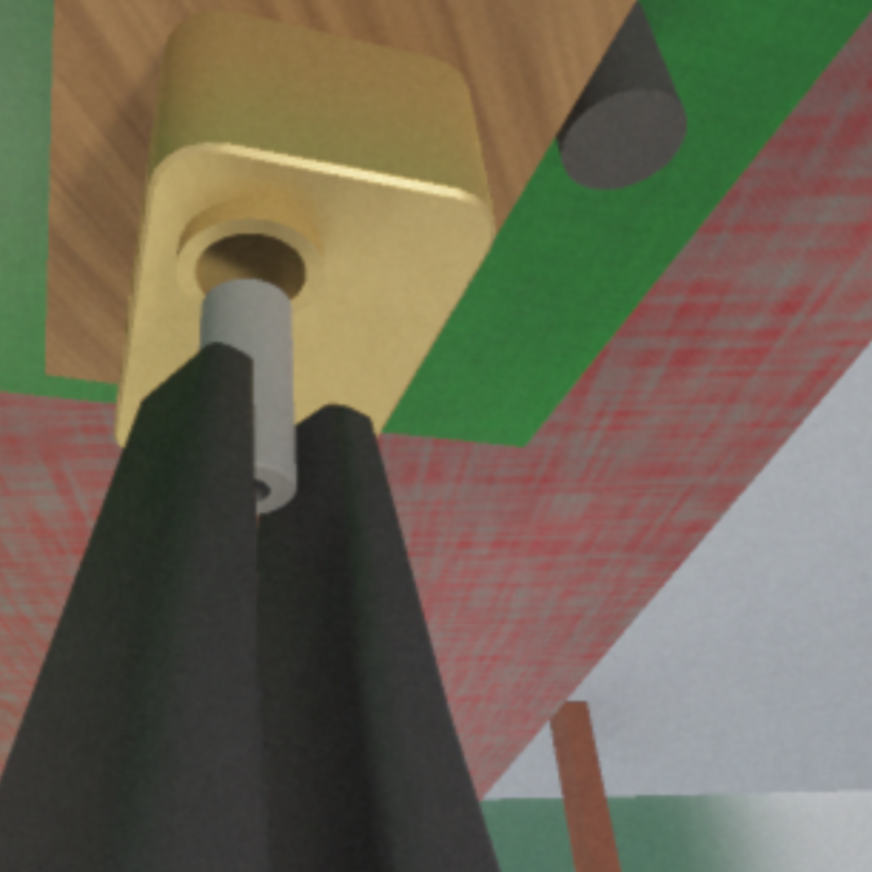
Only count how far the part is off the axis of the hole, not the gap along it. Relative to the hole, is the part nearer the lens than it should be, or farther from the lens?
Farther
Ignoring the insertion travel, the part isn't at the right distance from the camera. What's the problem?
It's too far from the camera.
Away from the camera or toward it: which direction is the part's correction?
Toward the camera.
